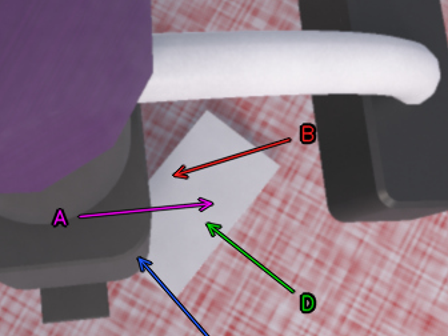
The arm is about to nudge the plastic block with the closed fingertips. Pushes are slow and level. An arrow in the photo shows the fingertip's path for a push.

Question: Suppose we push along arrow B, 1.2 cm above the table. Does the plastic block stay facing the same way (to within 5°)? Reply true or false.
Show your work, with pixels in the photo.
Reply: The push goes from [289, 139] to [174, 175].
In the photo, it goes mostly left.
The center of mass is at [190, 206].
The push's line passes above the center of mass.
Pushing left, above the center of mass, turns it counterclockwise.
Answer: false
